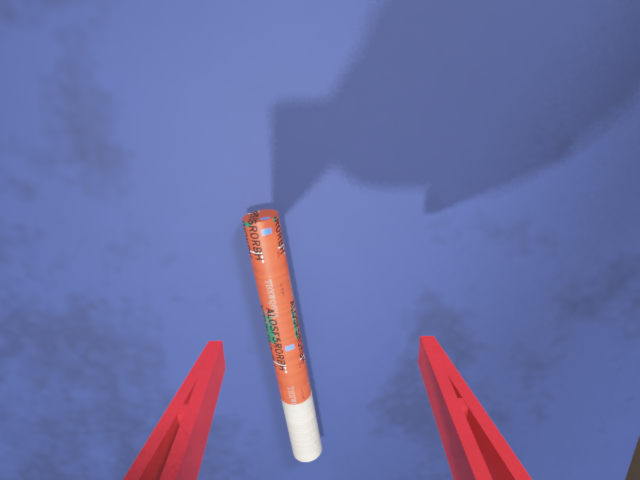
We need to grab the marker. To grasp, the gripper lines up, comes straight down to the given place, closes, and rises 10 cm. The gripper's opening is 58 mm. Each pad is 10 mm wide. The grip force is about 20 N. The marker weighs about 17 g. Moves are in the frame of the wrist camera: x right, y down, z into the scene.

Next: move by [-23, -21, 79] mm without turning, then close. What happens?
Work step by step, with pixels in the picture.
Open fingertips: [210, 267] and [334, 264]
Their height above the table: 5 mm
Way in: clear.
The fingers overlap it by 11 mm from their tips.
Width at the pads: 16 mm
Once gripped, the pads press on it about 5° from head-on.
Weight: about 17 g
Center of mass: [286, 347], 44 mm horizontally from the middle of where it's gripped
The pads can hold that.
Answer: It's held firmly, and lifts cleanly.
